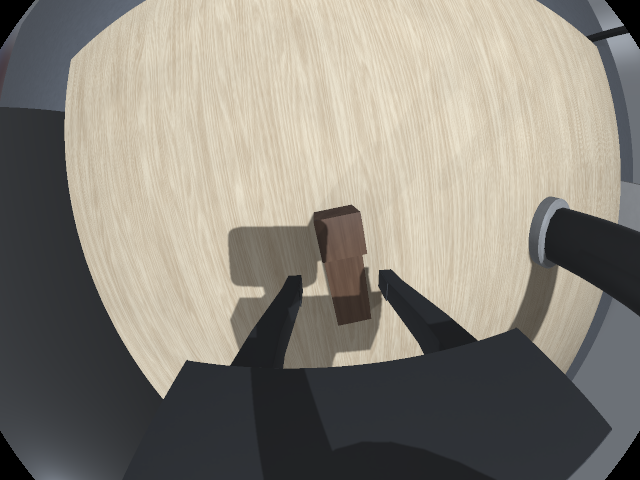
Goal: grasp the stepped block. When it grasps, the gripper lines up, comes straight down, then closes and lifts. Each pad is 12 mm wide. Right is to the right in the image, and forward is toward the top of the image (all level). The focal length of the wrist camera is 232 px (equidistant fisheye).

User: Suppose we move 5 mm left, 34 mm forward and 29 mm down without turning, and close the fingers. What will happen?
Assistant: It's held firmly, and lifts cleanly.

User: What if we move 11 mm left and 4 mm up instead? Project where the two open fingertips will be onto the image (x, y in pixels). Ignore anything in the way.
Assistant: (285, 285) and (363, 281)

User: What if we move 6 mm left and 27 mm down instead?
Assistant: (297, 267) and (363, 264)
